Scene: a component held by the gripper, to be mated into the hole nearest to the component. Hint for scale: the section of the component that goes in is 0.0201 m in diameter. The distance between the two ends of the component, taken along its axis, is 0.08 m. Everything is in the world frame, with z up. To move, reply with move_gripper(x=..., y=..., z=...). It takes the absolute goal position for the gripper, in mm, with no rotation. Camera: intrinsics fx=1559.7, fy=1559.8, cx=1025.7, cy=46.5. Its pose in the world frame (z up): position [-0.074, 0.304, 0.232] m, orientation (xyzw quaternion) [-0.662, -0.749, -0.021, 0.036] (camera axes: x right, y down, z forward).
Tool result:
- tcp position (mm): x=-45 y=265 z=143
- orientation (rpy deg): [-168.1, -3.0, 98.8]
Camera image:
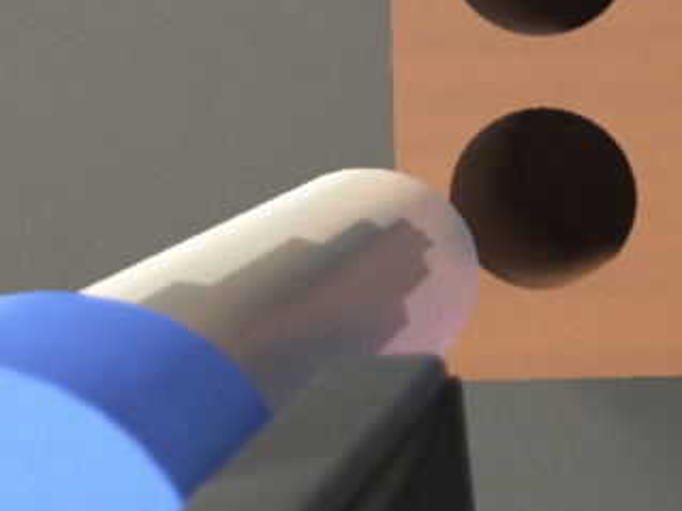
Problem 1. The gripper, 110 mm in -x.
move_gripper(x=-155, y=265, z=143)
